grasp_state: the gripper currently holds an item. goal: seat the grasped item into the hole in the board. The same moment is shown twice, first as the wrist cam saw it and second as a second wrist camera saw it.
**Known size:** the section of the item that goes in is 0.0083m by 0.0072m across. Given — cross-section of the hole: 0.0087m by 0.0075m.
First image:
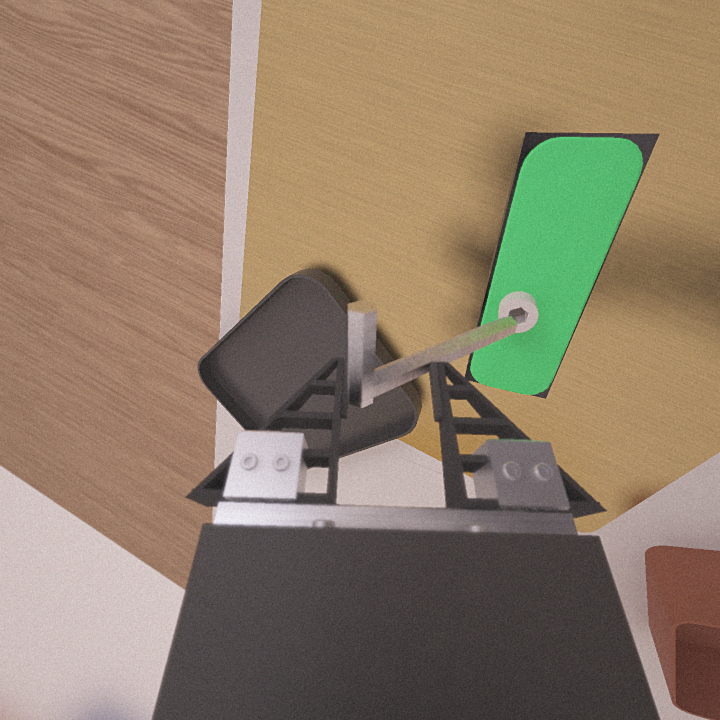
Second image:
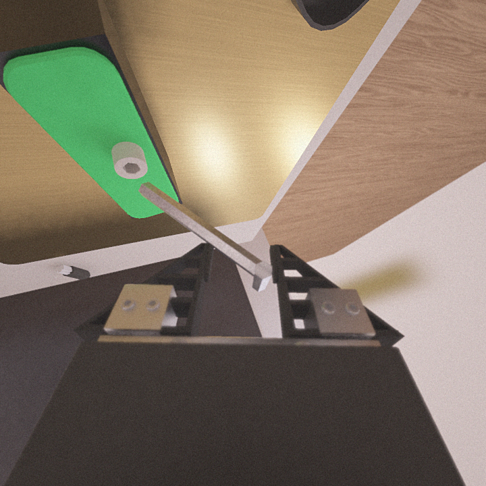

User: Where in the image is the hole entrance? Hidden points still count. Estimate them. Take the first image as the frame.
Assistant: (517, 316)

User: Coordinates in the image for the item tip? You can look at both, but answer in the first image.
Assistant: (509, 324)

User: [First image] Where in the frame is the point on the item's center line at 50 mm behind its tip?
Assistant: (422, 361)

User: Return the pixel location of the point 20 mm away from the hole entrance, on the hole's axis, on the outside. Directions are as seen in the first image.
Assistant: (518, 335)

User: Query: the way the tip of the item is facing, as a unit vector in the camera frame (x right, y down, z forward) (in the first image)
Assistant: [0.82, -0.31, 0.49]

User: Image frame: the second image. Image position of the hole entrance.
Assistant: (131, 168)

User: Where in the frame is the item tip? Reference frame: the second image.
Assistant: (144, 188)

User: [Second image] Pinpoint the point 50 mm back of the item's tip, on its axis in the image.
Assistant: (217, 240)

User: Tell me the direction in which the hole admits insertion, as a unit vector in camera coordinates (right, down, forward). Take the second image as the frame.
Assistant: [-0.34, -0.88, 0.33]

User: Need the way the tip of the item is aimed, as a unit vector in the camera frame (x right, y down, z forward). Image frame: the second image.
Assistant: [-0.80, -0.55, 0.23]

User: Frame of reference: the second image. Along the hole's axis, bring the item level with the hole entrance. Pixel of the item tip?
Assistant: (139, 168)

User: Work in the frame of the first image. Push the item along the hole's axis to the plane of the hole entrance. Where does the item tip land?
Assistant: (509, 312)

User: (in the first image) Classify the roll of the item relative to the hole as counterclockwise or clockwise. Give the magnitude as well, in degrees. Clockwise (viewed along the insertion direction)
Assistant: 0 deg

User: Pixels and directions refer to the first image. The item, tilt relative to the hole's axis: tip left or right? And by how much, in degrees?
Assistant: Right, 32 deg

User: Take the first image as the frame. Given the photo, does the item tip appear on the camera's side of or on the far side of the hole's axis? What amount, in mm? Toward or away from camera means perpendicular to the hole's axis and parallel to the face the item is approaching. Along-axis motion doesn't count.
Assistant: Camera's side, 2.1 mm

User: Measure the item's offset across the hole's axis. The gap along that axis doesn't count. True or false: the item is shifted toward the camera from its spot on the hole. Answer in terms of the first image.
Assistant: True

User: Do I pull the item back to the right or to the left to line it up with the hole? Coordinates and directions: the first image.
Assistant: right

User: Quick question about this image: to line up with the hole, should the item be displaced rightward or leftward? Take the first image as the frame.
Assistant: It should be displaced rightward.
